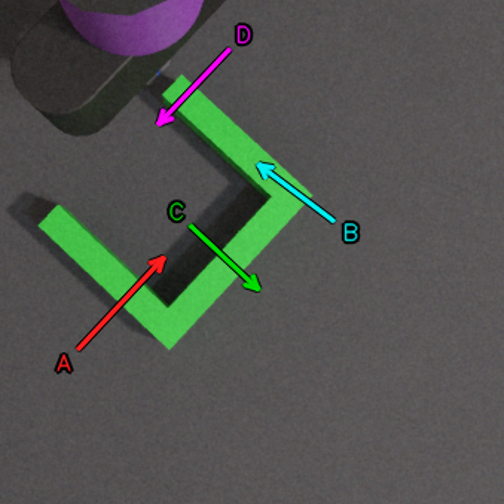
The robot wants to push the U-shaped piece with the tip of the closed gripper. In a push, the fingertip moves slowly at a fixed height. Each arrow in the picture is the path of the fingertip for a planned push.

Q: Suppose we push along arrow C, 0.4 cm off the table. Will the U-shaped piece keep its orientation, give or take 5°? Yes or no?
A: Yes
